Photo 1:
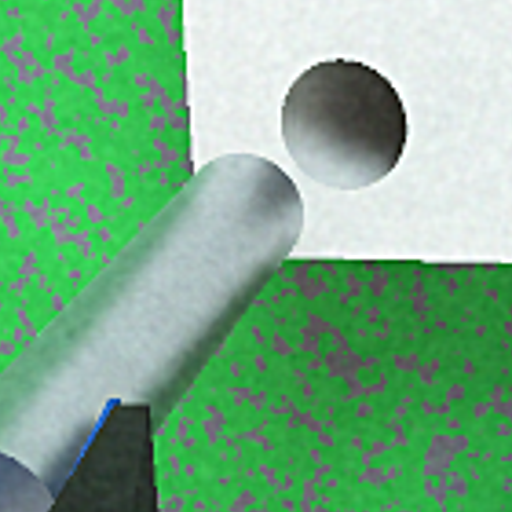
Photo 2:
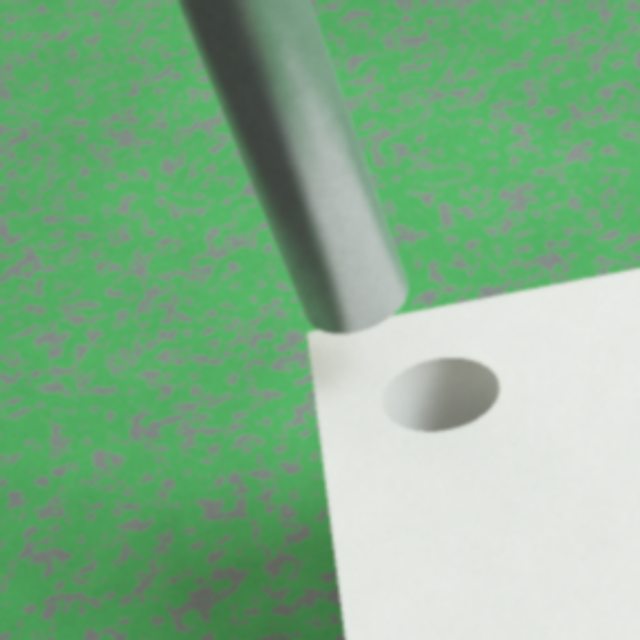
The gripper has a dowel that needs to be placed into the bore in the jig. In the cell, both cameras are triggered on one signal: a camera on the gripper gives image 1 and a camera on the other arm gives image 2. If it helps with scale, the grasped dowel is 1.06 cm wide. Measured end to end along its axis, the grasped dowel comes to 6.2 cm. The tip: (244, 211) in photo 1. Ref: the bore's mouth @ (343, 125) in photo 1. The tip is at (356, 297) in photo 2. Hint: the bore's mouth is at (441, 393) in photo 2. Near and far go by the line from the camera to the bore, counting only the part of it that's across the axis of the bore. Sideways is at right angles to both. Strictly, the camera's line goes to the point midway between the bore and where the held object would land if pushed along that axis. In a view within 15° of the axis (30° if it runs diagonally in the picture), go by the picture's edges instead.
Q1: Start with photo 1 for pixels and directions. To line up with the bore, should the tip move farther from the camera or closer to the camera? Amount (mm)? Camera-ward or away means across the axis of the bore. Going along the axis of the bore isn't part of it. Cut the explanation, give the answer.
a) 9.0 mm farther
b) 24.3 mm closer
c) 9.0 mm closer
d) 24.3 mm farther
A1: c
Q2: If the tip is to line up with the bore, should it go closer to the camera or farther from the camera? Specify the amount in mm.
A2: 9.0 mm closer
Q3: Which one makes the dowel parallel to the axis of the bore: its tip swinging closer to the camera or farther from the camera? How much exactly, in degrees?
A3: 0.4 degrees closer
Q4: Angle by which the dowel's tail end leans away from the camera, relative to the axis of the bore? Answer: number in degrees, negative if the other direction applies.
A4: -0.4
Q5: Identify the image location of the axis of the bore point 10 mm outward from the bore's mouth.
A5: (309, 143)
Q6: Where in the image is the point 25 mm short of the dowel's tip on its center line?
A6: (160, 310)
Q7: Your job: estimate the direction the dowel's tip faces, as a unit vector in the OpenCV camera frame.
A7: [0.12, -0.37, 0.92]
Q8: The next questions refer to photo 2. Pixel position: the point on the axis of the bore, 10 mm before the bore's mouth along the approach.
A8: (424, 310)
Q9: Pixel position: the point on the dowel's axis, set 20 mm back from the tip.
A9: (292, 128)
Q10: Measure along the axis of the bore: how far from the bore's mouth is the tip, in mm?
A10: 8.3 mm
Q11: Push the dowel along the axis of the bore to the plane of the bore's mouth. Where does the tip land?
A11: (371, 365)
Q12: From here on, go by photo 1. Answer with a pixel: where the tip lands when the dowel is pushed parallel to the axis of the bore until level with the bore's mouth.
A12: (275, 193)
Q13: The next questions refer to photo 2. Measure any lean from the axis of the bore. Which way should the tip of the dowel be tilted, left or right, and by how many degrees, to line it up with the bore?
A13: Left, 6.4 degrees
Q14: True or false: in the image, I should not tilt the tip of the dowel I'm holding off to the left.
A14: False
